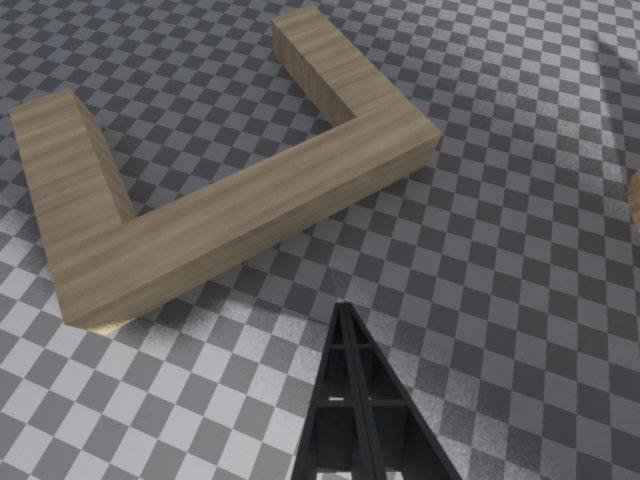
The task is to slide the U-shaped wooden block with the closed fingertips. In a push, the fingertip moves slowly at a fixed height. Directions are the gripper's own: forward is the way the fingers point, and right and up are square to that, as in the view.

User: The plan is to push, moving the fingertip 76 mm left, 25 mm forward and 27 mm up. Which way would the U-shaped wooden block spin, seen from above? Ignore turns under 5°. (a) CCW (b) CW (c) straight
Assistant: b
